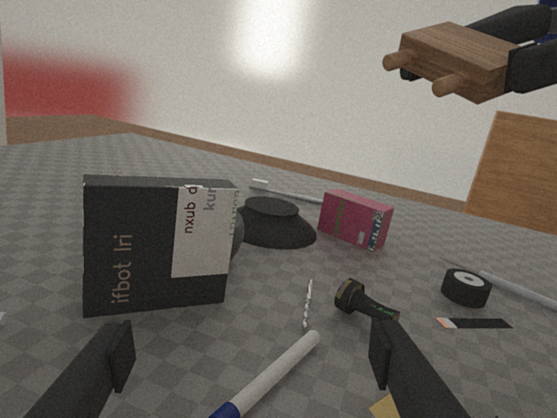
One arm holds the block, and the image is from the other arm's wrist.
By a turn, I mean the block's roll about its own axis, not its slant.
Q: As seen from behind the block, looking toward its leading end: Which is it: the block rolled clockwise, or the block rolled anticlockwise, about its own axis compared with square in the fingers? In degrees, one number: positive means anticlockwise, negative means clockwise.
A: 16

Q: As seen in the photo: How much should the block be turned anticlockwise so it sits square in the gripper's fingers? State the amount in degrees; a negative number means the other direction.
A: 16

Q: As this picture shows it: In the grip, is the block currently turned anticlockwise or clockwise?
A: Clockwise

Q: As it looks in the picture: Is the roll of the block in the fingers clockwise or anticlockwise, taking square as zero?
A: Clockwise
